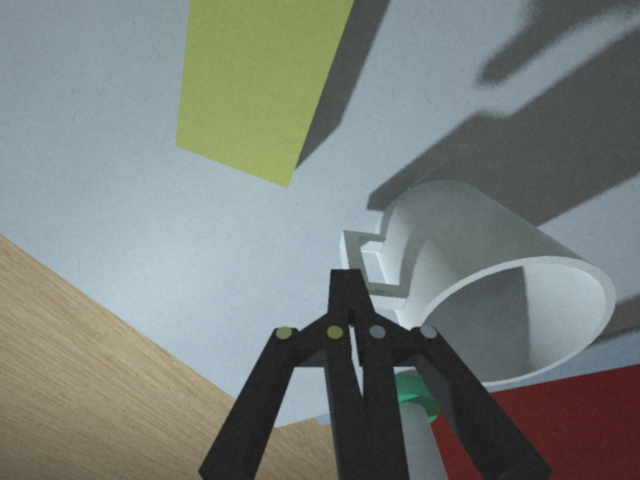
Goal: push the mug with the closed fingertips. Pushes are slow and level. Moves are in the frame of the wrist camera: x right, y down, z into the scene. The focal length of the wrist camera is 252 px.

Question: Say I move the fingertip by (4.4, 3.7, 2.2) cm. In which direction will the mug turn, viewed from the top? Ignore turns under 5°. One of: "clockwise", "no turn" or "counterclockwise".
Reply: counterclockwise
